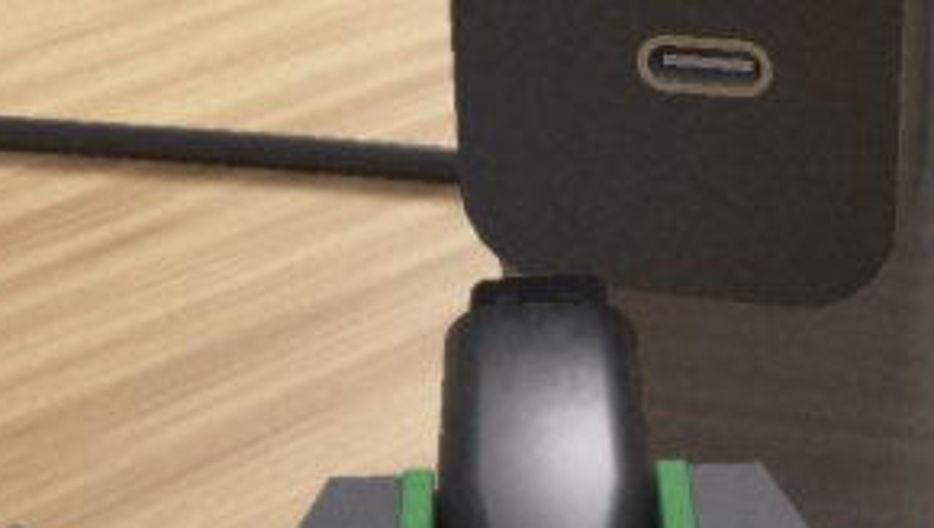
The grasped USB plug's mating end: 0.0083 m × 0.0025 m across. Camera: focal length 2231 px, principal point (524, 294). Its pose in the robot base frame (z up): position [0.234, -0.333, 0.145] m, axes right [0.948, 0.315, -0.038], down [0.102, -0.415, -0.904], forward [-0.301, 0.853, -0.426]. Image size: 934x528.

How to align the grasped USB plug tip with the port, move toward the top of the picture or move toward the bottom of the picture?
Up
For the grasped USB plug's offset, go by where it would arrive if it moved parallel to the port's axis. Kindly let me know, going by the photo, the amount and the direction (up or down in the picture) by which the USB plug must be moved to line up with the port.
Up, 2.1 mm
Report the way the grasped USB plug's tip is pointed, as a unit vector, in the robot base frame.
[-0.32, 0.95, -0.02]
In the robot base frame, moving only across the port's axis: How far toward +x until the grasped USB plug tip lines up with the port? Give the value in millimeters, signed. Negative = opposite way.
1.1
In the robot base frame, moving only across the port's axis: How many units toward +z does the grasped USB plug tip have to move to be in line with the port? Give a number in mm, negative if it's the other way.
2.0
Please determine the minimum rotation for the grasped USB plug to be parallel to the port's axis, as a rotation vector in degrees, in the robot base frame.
[1, 0, -19]
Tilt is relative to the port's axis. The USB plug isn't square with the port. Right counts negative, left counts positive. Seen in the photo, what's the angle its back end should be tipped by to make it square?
19°
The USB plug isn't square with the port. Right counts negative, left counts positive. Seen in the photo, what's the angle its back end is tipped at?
-19°
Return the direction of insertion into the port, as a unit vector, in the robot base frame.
[0.00, 1.00, 0.00]
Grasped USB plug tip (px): (538, 293)
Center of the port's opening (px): (704, 66)
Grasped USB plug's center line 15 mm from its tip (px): (542, 407)
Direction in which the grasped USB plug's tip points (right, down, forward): [-0.01, -0.41, 0.91]
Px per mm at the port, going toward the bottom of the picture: 12.9
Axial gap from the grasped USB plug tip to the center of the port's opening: 36.0 mm
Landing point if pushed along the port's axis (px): (690, 91)
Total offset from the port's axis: 2.3 mm
